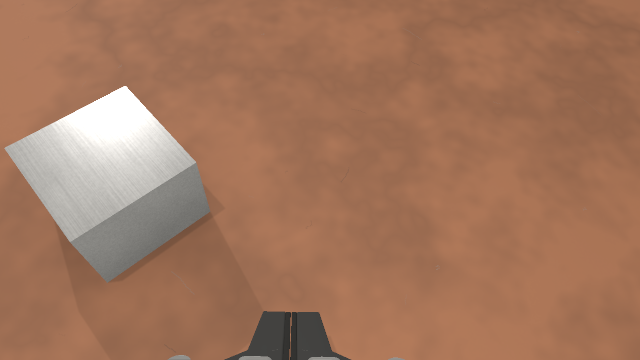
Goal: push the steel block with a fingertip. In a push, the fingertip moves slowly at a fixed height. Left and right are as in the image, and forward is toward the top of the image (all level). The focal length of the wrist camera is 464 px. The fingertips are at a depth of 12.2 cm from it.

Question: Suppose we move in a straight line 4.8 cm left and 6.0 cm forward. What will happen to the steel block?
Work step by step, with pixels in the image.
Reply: The push goes from [290, 335] to [151, 146].
In the image, it goes mostly up.
The center of mass is at [116, 182]. Projected to the push's height, it's at [111, 173].
The push's line passes right of the center of mass.
Pushing up, right of the center of mass, turns it counterclockwise.
Answer: It slides, and turns counterclockwise by about 25° (seen from above).
